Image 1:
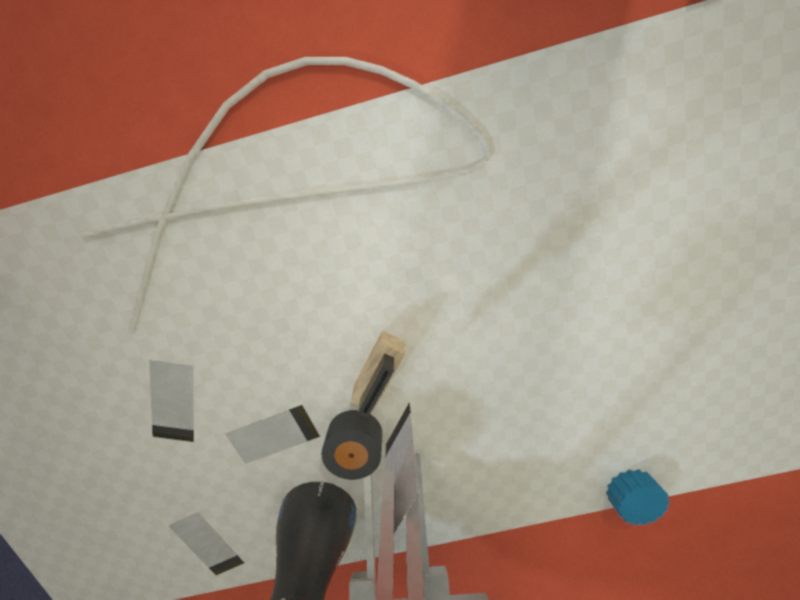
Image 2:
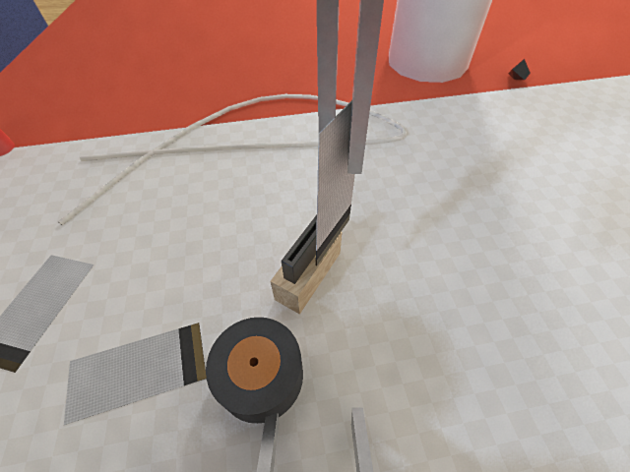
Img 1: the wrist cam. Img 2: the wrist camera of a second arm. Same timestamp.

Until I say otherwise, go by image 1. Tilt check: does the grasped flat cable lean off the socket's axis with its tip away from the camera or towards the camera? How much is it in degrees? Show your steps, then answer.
Tip at [397, 423]
50 mm back along its center line: [399, 501]
If it were straight, that would be at [398, 506]
The difference has a component of 4.9 px towards the camera
At about 2.06 px/mm, that's 4.9 / 2.06 = 2.4 mm
Its back end leans asin(2.4 / 50) = 3° that way, so its tip points away from the camera
So: away, 3°

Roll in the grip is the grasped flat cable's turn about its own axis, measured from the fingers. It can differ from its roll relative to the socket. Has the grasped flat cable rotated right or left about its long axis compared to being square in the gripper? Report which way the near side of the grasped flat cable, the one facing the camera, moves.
right

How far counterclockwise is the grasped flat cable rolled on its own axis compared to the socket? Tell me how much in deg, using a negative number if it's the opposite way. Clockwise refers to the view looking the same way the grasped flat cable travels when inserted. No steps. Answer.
0

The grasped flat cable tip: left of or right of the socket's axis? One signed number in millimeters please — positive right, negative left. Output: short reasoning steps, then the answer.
Tip at [397, 423], socket at [375, 392]
Gap along the axis ≈ 12.6 mm
Pushed straight in, it lands at [397, 409]
Its miss has a component of 22.7 px right
Scale that way ≈ 1.8 px/mm
Offset = 22.7 / 1.8 = 12.6 mm
So: 12.6

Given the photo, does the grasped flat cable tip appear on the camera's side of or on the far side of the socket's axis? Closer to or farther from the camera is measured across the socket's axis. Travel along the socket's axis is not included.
far side

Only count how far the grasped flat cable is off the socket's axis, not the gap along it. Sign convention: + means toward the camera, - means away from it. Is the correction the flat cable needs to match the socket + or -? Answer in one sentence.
The correction is +.

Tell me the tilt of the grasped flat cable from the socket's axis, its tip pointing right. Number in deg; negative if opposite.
-1
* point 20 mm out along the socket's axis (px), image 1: [373, 414]
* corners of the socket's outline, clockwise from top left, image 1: [385, 370], [388, 372], [365, 413], [362, 412]
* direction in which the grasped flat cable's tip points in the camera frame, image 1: [-0.02, -0.24, 0.97]
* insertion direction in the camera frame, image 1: [-0.01, -0.28, 0.96]
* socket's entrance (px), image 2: [307, 237]
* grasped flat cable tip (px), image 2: [333, 241]
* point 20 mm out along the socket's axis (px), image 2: [305, 208]
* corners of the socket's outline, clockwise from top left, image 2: [321, 215], [324, 216], [291, 261], [287, 259]
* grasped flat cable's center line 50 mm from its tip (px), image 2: [341, 137]
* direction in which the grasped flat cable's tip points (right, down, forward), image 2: [-0.01, 0.63, 0.78]
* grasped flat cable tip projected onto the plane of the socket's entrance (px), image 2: [332, 258]

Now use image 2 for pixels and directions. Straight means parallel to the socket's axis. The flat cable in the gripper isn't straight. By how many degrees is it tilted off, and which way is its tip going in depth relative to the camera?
3°, tip toward the camera

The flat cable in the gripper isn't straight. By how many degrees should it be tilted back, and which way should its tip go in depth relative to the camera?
3°, tip away from the camera
